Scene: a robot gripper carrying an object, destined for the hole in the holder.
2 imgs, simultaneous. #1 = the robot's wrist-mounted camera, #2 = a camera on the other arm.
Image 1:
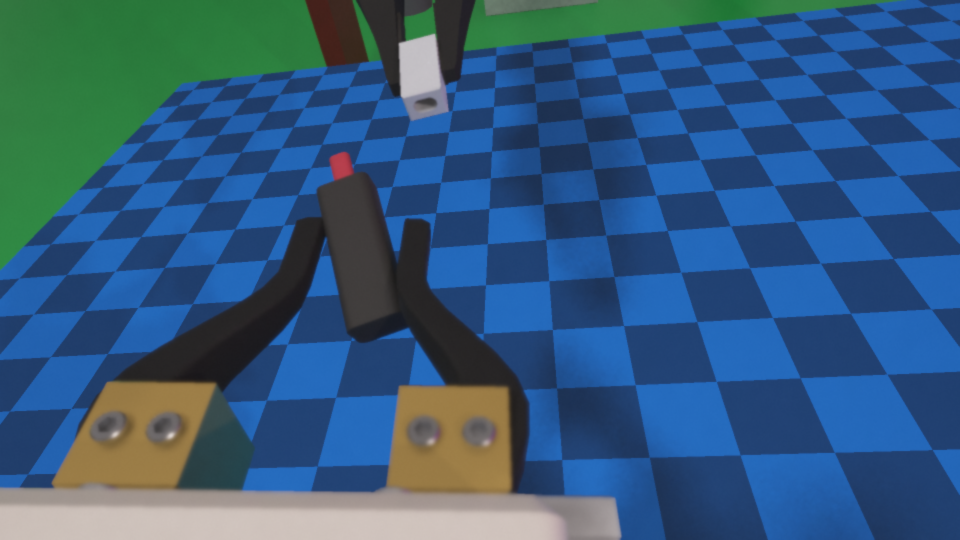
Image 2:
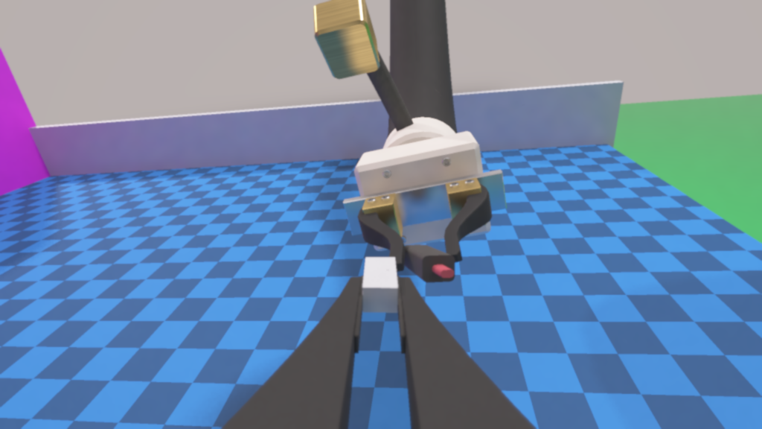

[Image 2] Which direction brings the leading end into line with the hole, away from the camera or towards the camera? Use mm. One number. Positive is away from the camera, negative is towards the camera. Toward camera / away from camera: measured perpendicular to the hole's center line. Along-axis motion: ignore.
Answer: -9.8
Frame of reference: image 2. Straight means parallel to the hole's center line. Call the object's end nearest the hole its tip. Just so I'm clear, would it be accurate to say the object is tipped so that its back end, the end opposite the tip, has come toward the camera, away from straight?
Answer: No
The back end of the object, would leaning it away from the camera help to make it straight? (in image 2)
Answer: No
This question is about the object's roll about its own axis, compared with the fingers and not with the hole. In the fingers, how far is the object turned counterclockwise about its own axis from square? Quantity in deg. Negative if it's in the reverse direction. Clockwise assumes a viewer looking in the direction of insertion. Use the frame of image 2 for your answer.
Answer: 10.2
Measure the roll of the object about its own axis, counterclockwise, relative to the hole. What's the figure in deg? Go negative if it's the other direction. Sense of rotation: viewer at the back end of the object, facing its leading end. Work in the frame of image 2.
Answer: -0.2
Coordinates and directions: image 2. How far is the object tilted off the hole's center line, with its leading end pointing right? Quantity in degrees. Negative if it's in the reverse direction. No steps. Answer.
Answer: 11.2
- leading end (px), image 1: (339, 157)
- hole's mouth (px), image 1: (425, 105)
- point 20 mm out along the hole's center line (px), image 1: (429, 159)
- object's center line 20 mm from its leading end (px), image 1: (355, 222)
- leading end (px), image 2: (447, 273)
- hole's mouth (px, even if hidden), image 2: (380, 267)
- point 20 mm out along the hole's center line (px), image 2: (380, 247)
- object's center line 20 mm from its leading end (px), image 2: (431, 264)
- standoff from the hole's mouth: 5.7 mm
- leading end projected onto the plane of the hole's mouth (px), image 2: (450, 280)
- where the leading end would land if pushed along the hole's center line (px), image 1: (340, 142)
